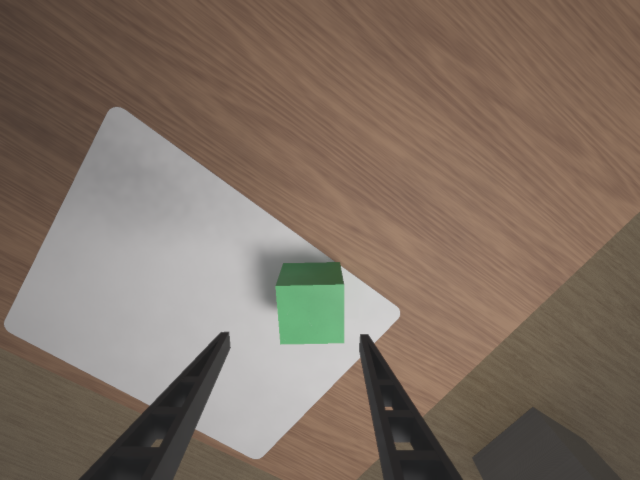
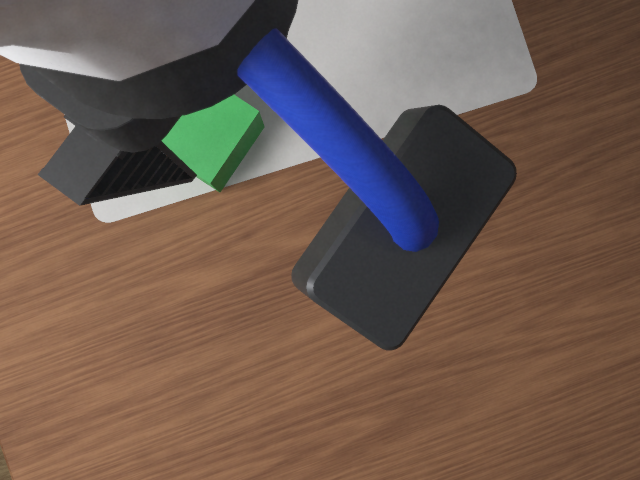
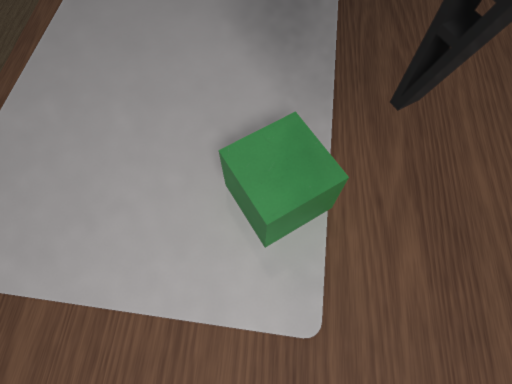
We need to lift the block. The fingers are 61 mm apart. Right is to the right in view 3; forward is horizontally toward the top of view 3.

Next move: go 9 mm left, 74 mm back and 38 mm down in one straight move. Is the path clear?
Yes
